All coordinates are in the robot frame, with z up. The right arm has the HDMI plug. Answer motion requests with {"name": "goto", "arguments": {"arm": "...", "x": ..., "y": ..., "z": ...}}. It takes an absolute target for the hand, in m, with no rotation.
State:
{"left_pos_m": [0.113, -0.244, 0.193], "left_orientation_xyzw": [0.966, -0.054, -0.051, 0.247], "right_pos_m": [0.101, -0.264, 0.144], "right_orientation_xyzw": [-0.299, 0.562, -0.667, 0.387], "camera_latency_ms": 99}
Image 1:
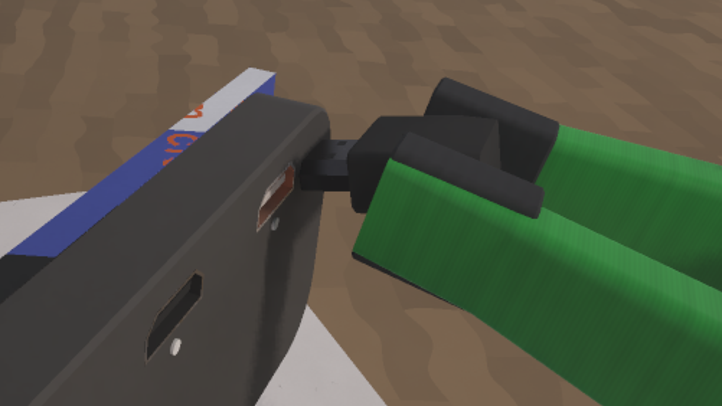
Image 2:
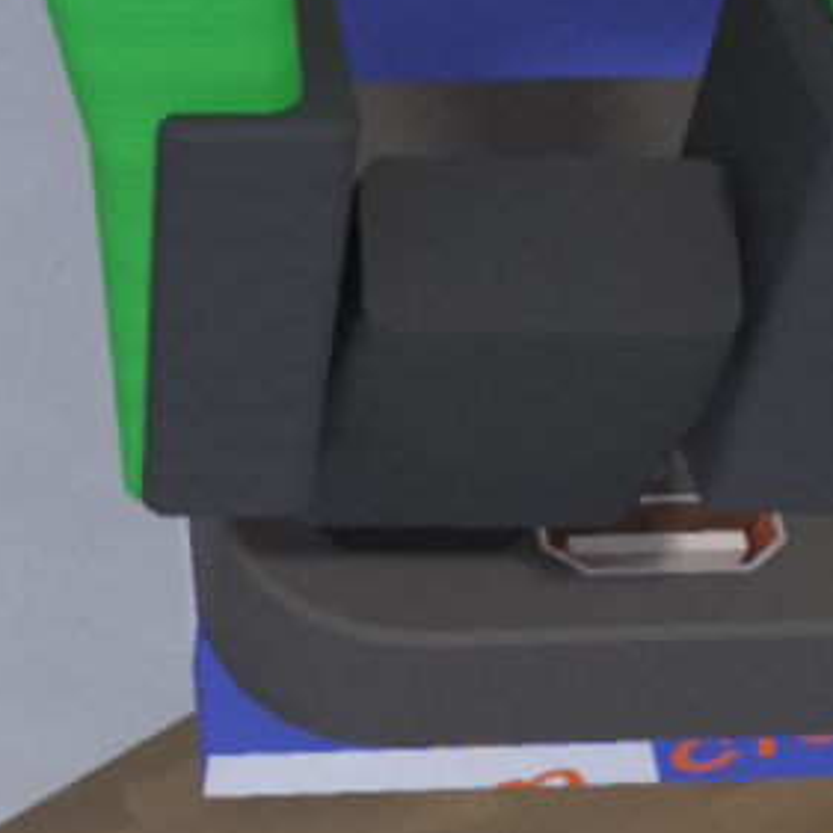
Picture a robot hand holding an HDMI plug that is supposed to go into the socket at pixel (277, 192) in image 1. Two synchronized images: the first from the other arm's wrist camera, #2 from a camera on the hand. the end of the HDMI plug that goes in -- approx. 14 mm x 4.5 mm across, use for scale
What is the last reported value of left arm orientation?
[0.966, -0.054, -0.051, 0.247]
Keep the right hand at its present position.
{"name": "goto", "arguments": {"arm": "right", "x": 0.101, "y": -0.264, "z": 0.144}}
